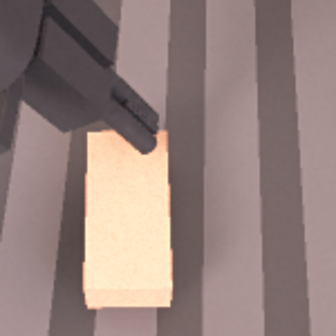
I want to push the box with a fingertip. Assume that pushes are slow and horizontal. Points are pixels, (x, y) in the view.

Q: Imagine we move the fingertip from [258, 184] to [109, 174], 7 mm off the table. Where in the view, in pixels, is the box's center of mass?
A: [127, 217]

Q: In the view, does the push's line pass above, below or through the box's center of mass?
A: Above it

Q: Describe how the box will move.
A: It slides, and turns counterclockwise by about 50° (seen from above).
